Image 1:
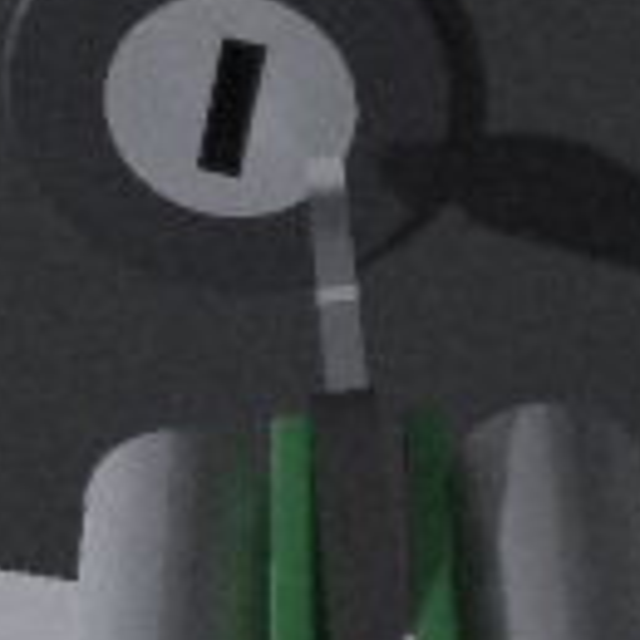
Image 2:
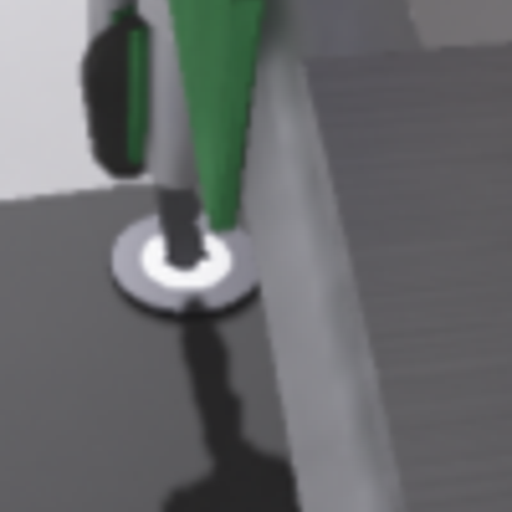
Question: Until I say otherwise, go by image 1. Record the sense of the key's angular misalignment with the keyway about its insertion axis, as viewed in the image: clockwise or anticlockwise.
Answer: anticlockwise

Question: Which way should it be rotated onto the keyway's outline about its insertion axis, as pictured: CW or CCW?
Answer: CW

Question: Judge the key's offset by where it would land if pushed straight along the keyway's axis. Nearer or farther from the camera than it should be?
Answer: farther

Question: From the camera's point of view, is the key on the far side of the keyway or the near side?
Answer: The far side

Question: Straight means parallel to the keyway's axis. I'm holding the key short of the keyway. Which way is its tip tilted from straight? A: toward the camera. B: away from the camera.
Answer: A

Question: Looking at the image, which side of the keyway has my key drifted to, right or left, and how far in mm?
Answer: Right, 5.3 mm

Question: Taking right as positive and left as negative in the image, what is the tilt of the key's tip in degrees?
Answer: -4°

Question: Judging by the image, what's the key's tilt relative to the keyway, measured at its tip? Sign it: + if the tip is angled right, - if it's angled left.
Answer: -4°

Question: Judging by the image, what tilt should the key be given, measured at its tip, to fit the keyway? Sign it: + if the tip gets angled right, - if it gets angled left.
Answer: 4°
